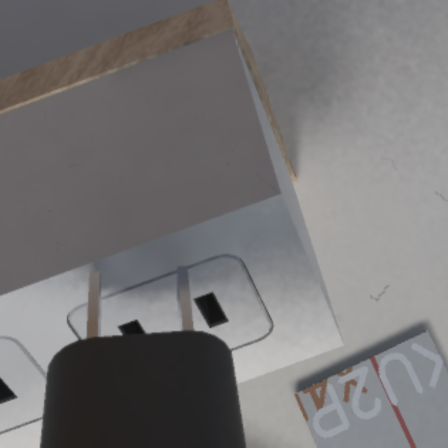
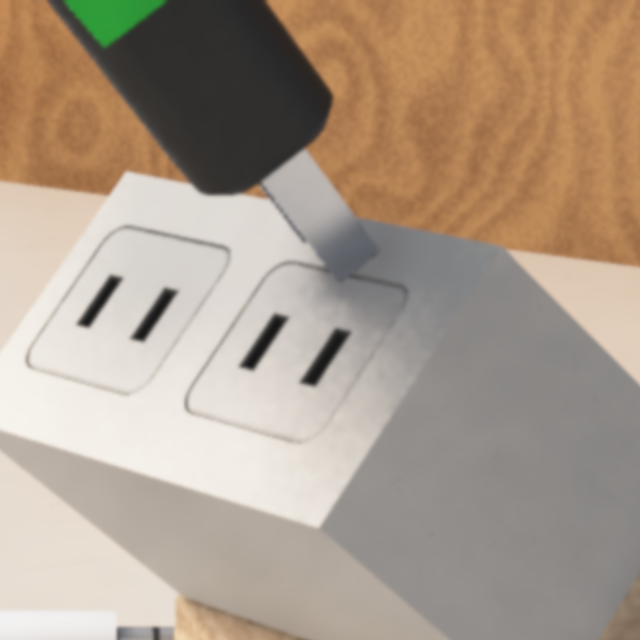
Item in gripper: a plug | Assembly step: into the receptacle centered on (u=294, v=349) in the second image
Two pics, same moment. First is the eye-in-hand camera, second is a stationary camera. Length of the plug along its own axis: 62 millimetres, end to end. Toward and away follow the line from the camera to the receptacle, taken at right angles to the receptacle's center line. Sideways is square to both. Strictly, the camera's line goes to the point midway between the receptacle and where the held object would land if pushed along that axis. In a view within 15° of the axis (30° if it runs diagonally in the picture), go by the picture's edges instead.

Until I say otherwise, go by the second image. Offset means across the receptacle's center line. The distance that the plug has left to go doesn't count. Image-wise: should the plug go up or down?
Down
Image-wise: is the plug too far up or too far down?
Too far up
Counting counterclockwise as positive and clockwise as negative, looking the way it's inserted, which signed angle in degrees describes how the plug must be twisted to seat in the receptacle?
21°
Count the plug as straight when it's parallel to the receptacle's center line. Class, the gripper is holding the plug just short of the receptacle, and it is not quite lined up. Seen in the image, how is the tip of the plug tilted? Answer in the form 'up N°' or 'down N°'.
down 8°
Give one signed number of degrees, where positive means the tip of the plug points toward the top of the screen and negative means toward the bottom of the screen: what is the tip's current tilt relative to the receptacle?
-8
